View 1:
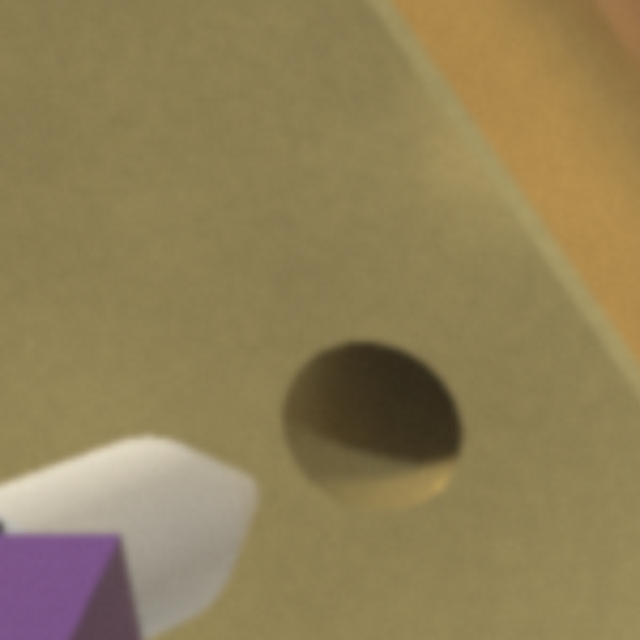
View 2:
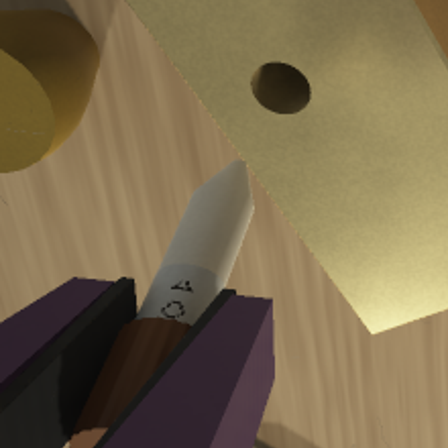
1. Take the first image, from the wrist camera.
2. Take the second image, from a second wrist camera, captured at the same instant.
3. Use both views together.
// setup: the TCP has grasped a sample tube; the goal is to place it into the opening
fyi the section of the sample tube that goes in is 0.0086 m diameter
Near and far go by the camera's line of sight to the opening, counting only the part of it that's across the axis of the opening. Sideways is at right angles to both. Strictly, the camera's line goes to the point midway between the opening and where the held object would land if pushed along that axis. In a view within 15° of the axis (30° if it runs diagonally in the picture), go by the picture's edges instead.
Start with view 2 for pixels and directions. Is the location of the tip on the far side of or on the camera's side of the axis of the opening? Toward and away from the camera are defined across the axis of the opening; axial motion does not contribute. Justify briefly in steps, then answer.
View 2: tip at x=239, y=164, opening at x=281, y=88
View 1: tip at x=237, y=495, opening at x=372, y=426
Let g be the gap along the axis, d the offset away from view 2's camera, and s the offset to the right in view 2
s ≈ 2.1 mm
In view 2 it looks 12.7 mm out along the axis: 0.58 g + 0.82 d - 0.01 s = 12.7
In view 1 it looks 6.2 mm out along the axis: 0.55 g - 0.83 d + 0.12 s = 6.2
Solving: g = 16.6 mm, d = 3.8 mm
Answer: Far side

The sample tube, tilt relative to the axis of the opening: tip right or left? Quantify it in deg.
Left, 12°

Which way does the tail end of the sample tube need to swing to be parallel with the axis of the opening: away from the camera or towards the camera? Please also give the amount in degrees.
Towards, 10°
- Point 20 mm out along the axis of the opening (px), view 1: x=207, y=614
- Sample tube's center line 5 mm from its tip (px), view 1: x=181, y=519
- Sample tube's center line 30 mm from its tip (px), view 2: x=166, y=340
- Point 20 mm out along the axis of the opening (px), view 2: x=230, y=151
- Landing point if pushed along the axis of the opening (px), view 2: x=280, y=111
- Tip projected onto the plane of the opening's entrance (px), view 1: x=371, y=351

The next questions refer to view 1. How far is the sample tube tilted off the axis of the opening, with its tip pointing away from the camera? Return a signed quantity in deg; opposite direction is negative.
8

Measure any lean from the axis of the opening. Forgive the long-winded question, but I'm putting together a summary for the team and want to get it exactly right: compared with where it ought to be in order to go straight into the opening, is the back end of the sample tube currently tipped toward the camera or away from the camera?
Toward

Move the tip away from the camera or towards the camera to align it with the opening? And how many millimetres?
Away, 3.5 mm
